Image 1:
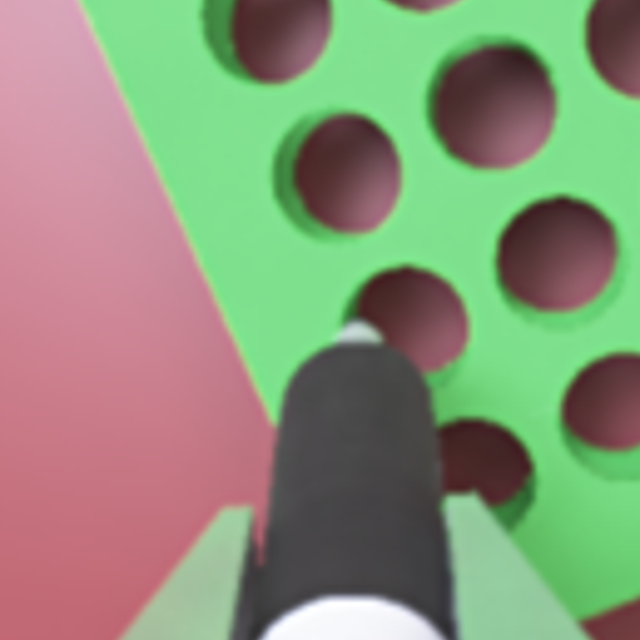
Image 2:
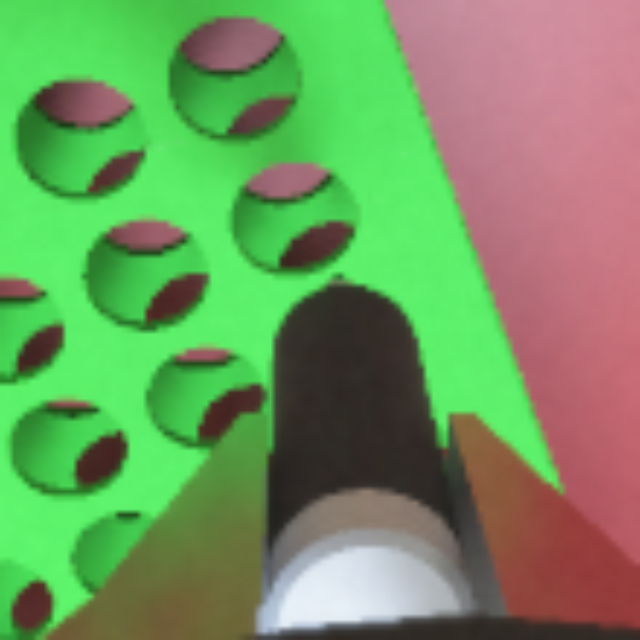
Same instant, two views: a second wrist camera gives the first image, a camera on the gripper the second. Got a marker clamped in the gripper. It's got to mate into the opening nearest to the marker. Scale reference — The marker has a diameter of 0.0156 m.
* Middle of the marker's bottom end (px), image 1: [358, 323]
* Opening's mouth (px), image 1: [405, 330]
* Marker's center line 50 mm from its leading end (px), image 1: [355, 497]
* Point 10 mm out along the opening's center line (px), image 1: [399, 339]
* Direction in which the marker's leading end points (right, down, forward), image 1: [0.00, -0.42, 0.91]
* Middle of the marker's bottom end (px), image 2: [339, 280]
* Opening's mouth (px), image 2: [294, 220]
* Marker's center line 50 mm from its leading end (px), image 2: [351, 423]
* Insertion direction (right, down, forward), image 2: [-0.07, -0.56, 0.83]
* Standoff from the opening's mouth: 11.8 mm
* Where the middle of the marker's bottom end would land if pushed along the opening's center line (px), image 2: [330, 235]
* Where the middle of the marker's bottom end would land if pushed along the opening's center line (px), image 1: [366, 314]
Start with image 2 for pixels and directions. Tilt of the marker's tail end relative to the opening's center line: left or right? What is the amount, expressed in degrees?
Left, 2°
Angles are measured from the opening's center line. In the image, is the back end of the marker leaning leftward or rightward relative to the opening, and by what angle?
Leftward, 2°
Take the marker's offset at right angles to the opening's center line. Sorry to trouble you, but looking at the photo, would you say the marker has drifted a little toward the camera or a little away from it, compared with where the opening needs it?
away
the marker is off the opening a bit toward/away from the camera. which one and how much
away, 3.0 mm
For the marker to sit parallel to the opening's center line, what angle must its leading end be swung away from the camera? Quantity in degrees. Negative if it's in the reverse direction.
-13
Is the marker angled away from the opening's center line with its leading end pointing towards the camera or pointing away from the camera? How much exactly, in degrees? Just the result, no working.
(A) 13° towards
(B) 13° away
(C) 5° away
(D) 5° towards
B
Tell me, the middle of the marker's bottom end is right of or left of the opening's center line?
Right
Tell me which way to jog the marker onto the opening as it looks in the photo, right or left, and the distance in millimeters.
Left, 4.1 millimeters
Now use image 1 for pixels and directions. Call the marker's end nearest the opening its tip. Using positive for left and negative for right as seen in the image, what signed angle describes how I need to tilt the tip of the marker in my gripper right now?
-5°
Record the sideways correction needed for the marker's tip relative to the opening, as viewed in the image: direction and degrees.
Right, 5°
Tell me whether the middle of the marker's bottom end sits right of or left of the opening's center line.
Left
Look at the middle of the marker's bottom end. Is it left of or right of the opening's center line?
Left
